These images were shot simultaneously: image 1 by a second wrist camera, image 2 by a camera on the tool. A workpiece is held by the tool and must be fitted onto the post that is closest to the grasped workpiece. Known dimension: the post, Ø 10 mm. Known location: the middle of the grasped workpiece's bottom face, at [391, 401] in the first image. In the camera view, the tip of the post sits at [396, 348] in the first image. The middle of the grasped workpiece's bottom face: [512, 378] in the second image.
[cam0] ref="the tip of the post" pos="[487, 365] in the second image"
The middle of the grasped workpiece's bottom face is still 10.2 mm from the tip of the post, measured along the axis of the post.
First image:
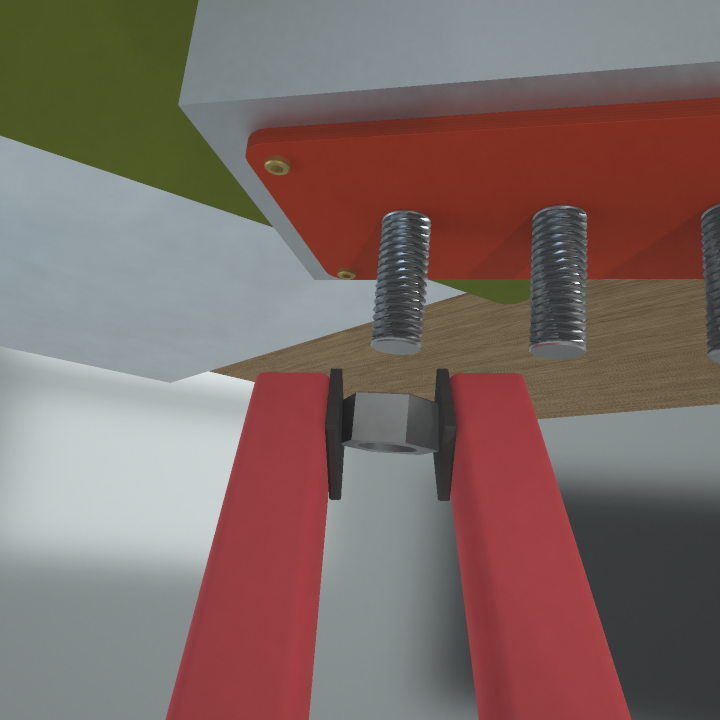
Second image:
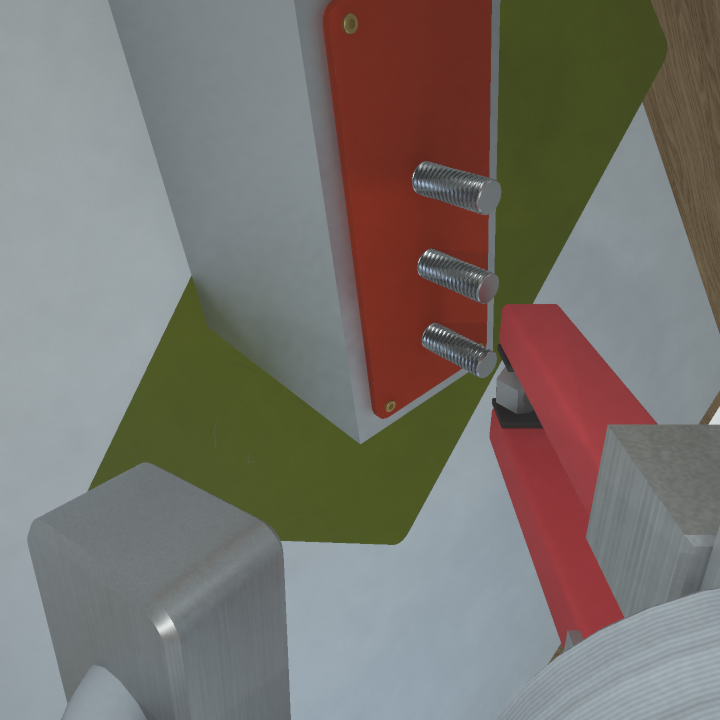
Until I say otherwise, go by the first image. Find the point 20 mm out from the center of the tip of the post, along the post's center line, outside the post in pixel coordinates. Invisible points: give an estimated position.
[387, 455]
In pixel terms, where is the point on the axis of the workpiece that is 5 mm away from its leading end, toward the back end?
[389, 428]
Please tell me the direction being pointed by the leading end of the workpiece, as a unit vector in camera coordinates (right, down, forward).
[0.09, -0.96, 0.25]
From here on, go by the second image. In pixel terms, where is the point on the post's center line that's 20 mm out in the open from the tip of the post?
[538, 391]
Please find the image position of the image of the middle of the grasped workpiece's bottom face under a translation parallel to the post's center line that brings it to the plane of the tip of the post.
[487, 365]
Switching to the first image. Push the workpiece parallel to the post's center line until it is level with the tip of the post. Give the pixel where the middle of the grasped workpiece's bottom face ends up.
[395, 347]
